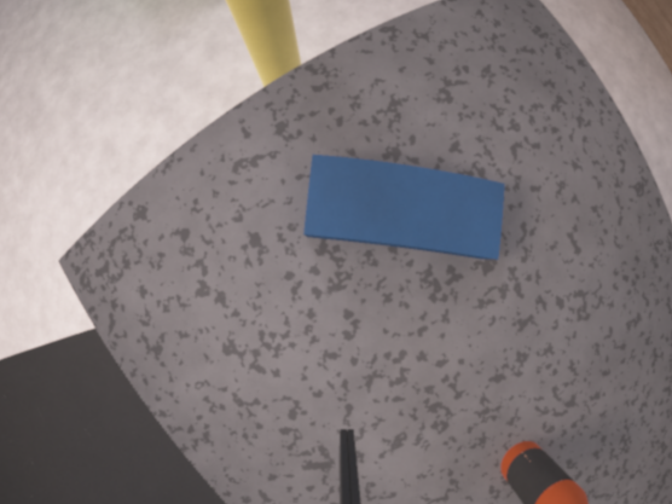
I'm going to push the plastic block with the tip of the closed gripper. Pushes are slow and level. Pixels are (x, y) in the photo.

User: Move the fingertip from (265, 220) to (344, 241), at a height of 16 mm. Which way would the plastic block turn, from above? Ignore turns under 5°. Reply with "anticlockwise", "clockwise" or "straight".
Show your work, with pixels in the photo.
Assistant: In the photo, it goes mostly right.
The center of mass is at (405, 208).
The push's line passes below the center of mass.
Pushing right, below the center of mass, turns it counterclockwise.
Answer: anticlockwise
